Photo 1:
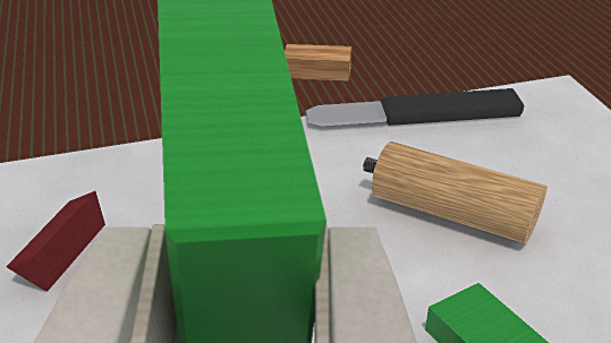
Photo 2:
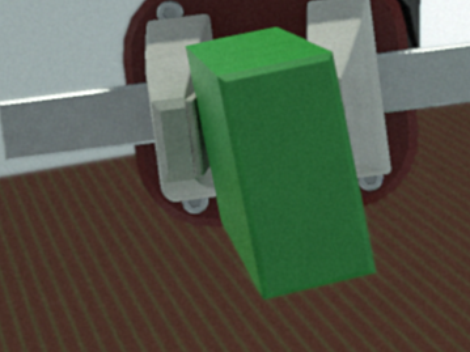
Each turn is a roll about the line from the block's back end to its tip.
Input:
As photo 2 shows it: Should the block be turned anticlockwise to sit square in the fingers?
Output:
No
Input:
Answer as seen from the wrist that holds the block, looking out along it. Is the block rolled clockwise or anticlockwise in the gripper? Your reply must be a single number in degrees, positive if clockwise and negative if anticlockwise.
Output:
4
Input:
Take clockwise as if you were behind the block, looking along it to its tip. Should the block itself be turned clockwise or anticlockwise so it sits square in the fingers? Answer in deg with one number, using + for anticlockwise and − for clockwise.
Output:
4
